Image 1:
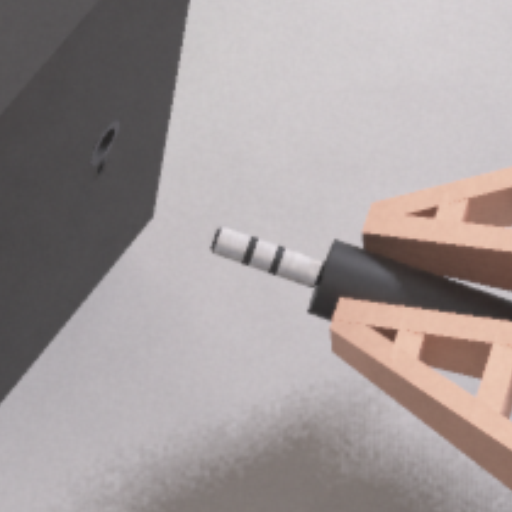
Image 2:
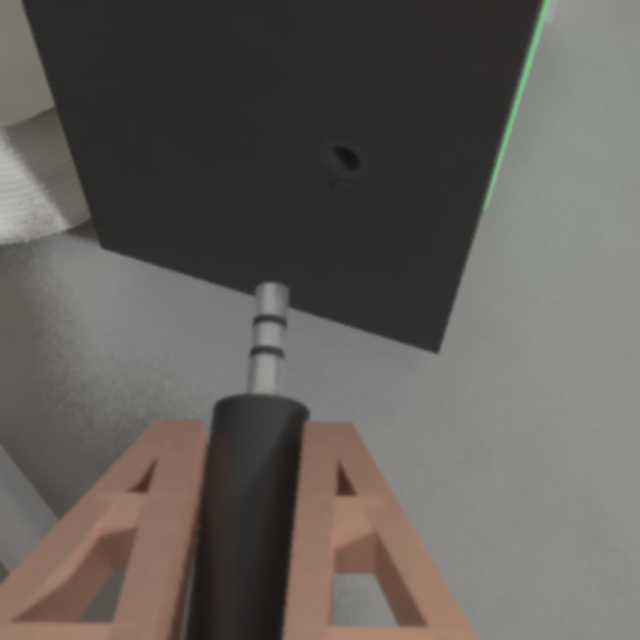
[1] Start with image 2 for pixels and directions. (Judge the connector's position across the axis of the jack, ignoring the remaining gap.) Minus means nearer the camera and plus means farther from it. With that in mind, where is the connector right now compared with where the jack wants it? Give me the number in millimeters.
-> +3 mm
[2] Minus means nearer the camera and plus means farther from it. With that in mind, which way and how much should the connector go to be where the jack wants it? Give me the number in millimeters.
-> -3 mm
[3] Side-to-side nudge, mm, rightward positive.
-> 1 mm
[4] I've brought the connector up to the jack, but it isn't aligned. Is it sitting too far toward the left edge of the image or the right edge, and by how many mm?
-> The left edge, 1 mm
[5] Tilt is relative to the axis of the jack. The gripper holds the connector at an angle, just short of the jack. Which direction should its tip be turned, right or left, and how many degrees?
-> Right, 18 degrees
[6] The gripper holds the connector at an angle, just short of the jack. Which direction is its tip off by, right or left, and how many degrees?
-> Left, 18 degrees
